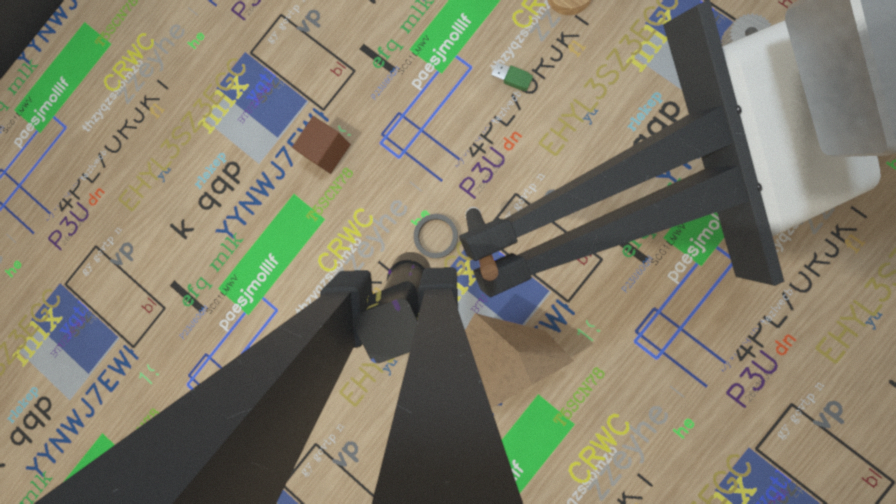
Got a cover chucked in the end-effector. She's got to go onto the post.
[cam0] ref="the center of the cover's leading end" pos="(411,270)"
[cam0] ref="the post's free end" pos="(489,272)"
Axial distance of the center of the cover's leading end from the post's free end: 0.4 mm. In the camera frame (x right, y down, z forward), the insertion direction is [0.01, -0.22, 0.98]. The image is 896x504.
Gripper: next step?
Tilt the cover's rear end 2° up in the image, pivoting on its leading end. Move the cover 0.0290 m right and 0.0006 m down in the image. Then guide it straight on.
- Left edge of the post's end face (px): (481,272)
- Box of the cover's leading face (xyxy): [391, 251, 431, 289]
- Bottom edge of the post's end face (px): (489,280)
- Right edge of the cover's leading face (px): (431,271)
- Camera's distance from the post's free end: 17.3 cm
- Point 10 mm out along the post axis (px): (491,279)
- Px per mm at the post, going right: 2.7
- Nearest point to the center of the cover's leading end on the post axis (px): (489,272)
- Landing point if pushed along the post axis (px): (411,270)
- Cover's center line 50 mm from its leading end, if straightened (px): (393,317)
